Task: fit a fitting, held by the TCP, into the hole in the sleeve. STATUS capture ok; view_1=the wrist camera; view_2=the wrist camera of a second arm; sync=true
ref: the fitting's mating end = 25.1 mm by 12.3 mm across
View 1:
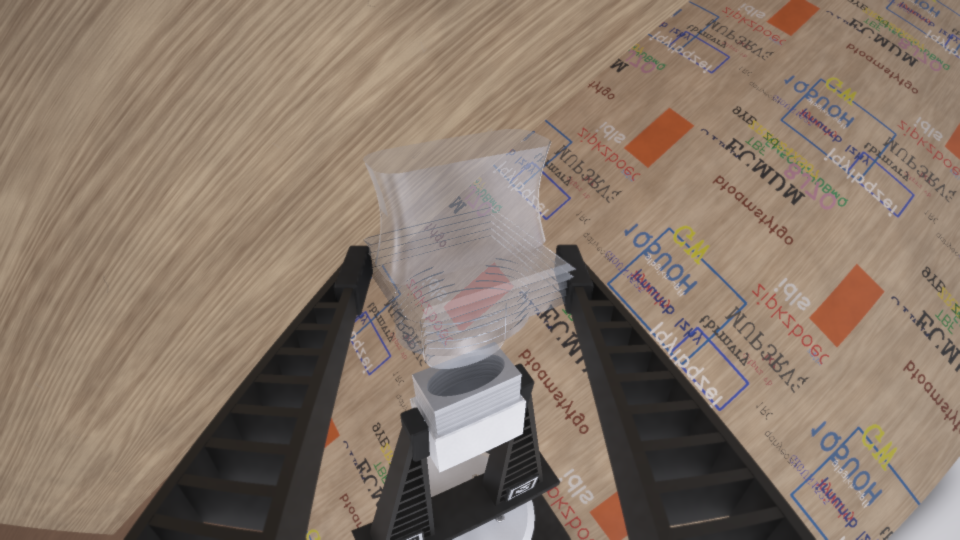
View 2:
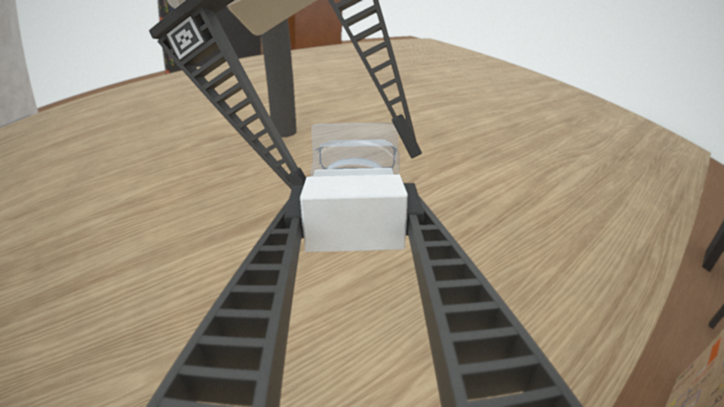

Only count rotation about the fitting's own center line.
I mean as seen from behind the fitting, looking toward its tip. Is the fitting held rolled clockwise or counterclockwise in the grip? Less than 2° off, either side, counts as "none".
Counterclockwise
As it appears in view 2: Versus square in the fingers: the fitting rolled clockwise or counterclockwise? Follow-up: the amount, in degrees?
Clockwise, 27°
